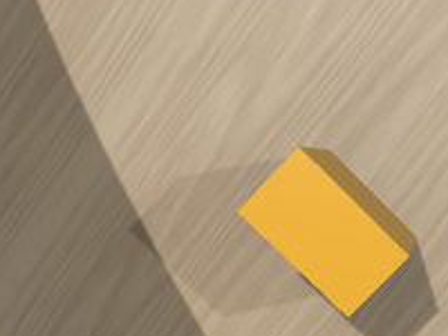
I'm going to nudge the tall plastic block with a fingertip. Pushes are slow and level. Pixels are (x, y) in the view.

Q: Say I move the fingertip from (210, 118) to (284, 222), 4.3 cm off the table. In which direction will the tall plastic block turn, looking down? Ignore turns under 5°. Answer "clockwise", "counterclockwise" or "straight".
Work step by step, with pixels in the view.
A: In the view, it goes mostly down.
The center of mass is at (338, 225).
The push's line passes left of the center of mass.
Pushing down, left of the center of mass, turns it counterclockwise.
Answer: counterclockwise
